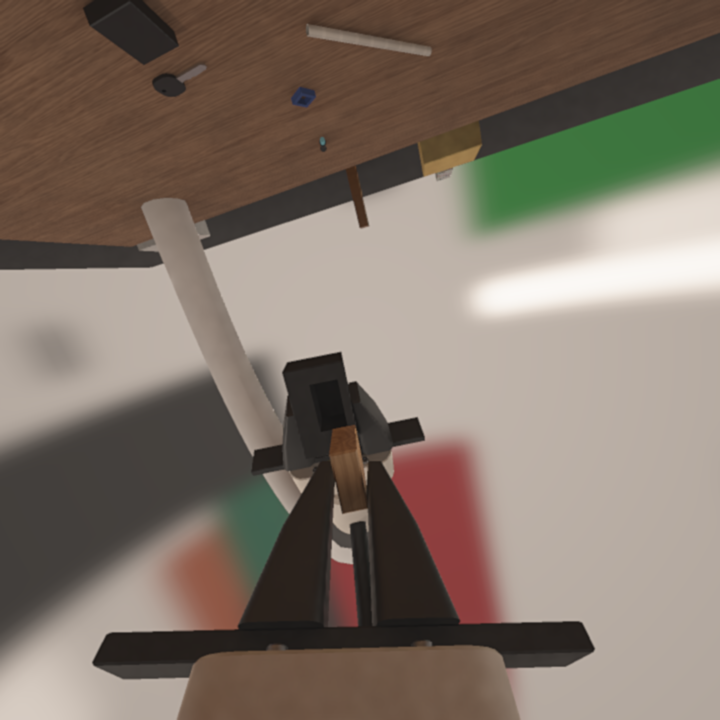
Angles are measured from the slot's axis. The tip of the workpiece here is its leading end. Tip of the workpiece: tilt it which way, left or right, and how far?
2° to the left
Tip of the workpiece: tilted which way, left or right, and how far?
2° to the right
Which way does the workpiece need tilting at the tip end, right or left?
Left
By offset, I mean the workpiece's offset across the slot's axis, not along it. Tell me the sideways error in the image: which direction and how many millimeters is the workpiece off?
Right, 9.9 mm
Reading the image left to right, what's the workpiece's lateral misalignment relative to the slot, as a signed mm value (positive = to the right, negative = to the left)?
+9.9 mm
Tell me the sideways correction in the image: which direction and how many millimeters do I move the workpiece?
Left, 9.9 mm
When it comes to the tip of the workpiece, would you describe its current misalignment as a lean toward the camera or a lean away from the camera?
Away
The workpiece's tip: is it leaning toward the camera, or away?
away
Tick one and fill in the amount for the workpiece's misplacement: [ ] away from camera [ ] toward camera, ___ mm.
Away from camera, 9.2 mm
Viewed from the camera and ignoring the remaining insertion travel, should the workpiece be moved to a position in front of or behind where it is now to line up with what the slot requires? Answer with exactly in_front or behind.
in_front
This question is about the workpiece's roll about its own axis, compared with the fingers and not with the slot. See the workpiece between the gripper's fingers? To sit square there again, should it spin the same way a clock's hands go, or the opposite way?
It should spin the same way as a clock's hands, by 11°.
